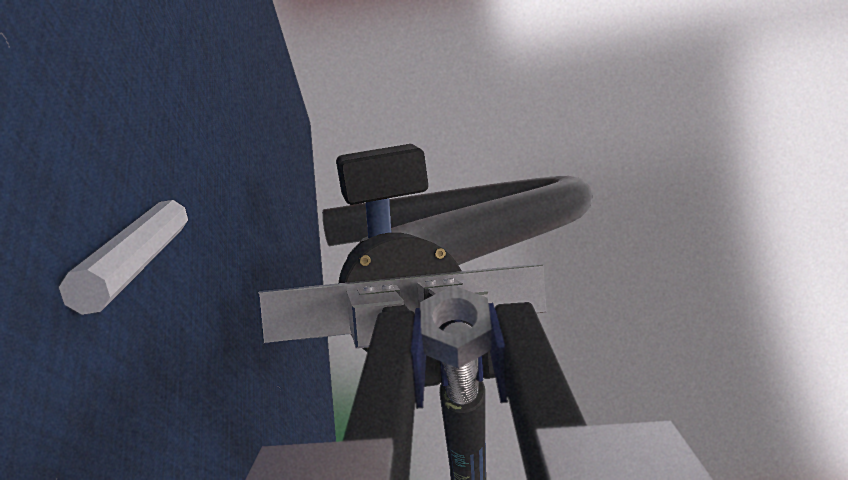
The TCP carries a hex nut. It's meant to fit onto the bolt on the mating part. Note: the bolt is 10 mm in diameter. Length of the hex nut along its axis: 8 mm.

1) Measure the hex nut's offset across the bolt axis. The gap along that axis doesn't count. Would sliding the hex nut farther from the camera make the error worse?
No
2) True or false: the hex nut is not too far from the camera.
True
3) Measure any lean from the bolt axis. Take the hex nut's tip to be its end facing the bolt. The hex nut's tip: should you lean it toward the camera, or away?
away
